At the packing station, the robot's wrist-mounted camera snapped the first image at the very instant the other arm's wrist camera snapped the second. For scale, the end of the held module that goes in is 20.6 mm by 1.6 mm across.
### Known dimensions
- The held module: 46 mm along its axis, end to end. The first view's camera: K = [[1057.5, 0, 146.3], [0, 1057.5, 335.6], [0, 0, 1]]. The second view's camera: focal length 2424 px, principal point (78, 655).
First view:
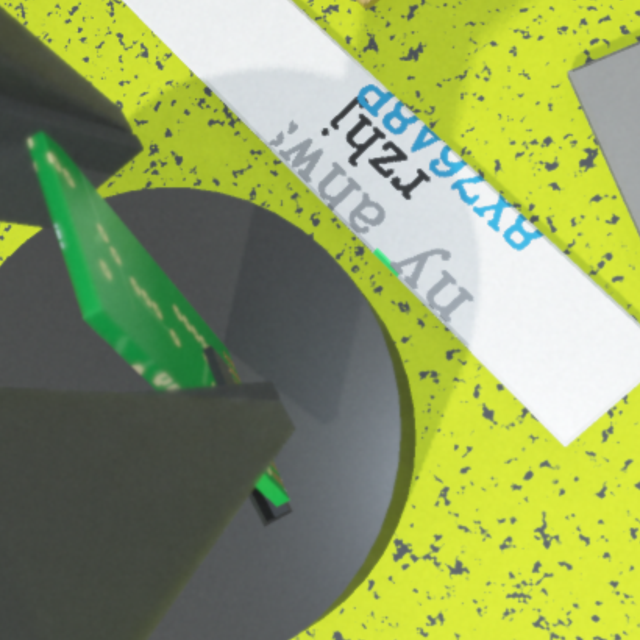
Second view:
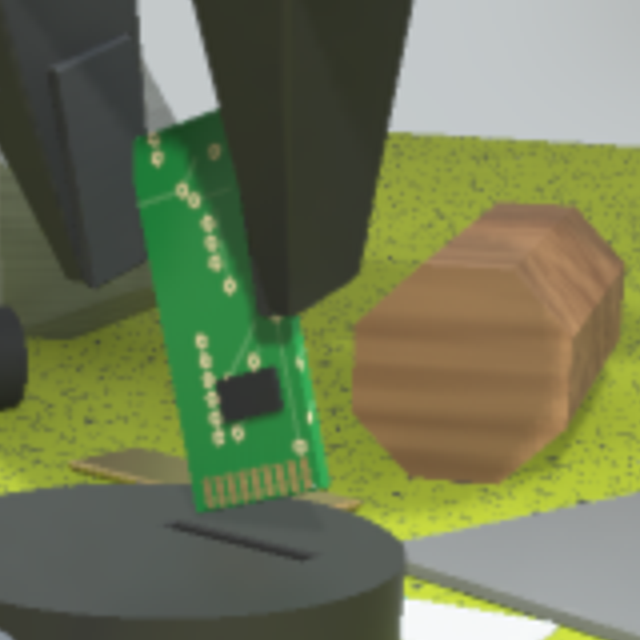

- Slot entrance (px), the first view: (232, 432)
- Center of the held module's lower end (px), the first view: (251, 425)
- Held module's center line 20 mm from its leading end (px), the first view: (184, 350)
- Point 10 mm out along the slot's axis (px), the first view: (209, 427)
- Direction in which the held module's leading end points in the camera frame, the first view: [0.41, 0.43, 0.80]
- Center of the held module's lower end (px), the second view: (262, 501)
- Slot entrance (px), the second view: (236, 539)
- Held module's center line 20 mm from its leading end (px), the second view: (231, 335)
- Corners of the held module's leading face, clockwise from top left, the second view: (197, 514), (322, 489), (331, 488), (206, 512)
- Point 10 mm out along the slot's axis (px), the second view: (239, 457)
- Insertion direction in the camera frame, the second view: [-0.01, 0.95, 0.31]
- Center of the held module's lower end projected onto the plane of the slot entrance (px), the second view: (261, 536)
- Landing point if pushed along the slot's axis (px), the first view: (260, 427)
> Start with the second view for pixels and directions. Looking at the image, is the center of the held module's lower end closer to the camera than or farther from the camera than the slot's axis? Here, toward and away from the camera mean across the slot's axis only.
Farther
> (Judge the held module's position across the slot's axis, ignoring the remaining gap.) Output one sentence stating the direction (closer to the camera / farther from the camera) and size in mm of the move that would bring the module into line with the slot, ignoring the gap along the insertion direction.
Move it 2 mm closer to the camera.
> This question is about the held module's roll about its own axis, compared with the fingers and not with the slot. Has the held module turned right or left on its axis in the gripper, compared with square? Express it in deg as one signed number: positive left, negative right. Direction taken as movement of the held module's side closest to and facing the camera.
2.9
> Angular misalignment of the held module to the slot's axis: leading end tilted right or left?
Right
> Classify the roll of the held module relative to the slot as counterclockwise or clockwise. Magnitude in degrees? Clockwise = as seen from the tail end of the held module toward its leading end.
2.4° clockwise
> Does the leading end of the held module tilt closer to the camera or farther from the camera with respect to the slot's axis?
Closer
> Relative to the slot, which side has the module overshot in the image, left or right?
Right
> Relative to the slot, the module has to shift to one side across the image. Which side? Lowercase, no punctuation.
left
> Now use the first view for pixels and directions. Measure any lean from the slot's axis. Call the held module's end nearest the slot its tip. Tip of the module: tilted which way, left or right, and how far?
6.0° to the right
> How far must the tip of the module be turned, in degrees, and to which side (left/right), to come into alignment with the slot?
6.0 degrees, left
